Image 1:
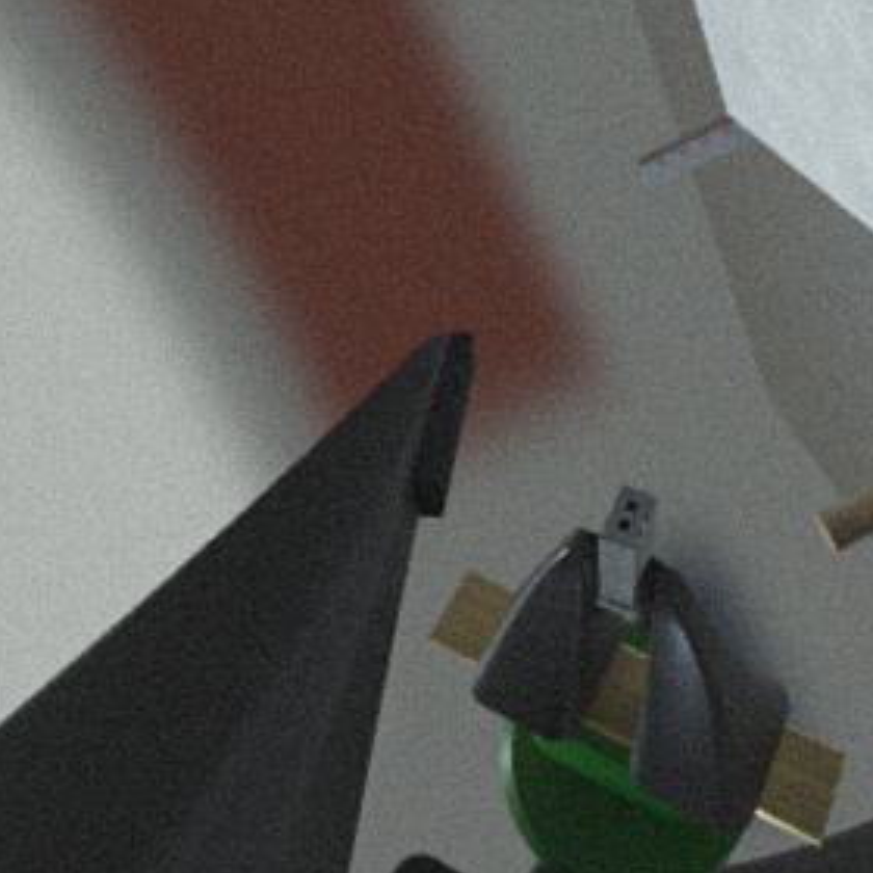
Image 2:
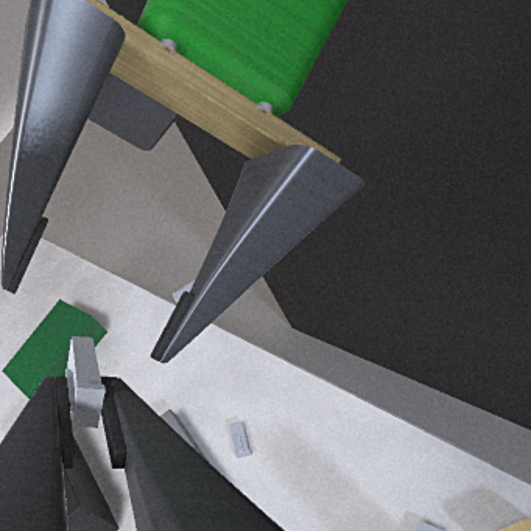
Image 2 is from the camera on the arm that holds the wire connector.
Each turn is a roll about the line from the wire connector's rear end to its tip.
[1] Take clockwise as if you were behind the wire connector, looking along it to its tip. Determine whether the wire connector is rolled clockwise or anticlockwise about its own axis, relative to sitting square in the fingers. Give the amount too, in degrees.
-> 4 degrees clockwise
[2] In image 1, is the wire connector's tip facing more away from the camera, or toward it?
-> toward
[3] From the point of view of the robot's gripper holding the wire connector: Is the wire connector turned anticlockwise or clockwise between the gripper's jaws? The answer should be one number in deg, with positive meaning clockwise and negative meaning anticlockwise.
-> 4
